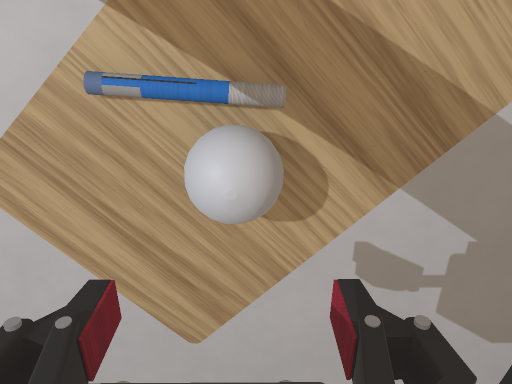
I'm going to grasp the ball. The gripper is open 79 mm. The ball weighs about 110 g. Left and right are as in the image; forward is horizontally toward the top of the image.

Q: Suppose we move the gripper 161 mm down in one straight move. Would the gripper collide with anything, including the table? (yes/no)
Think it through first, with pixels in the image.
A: Path of the gripper's tip: (225, 298) to (239, 158)
Height above the table: 170 mm to 9 mm
After 151 mm, the body of the gripper hits the ball at (226, 194).
Answer: yes

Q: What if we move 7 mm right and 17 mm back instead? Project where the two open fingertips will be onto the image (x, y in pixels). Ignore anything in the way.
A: (142, 334) and (344, 333)

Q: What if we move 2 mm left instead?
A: (113, 299) and (326, 298)
